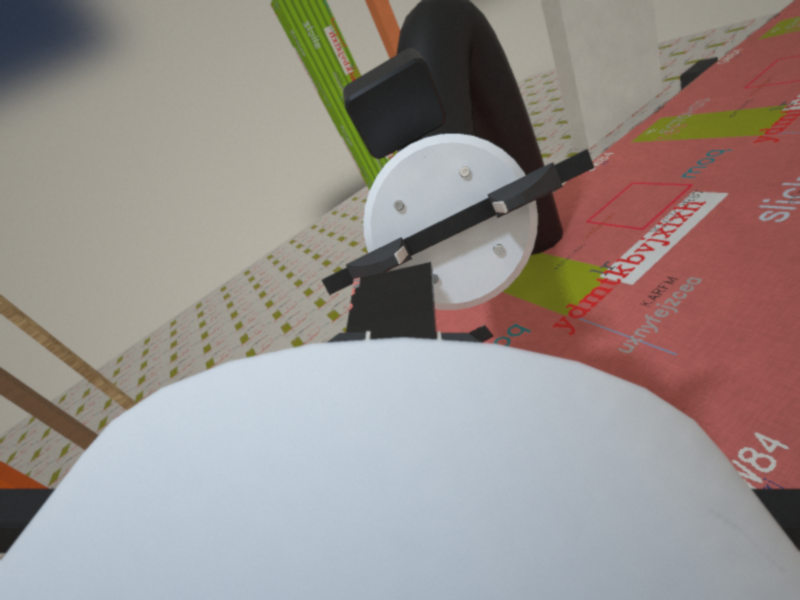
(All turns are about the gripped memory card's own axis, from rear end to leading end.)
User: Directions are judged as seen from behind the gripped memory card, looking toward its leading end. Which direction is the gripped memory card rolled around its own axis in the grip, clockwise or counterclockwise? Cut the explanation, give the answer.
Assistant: Counterclockwise
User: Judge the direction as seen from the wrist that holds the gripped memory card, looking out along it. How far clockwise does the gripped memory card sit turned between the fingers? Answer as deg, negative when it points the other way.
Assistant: -17
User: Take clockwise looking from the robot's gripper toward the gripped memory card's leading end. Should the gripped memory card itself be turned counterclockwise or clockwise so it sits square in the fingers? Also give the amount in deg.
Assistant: Clockwise, 17°
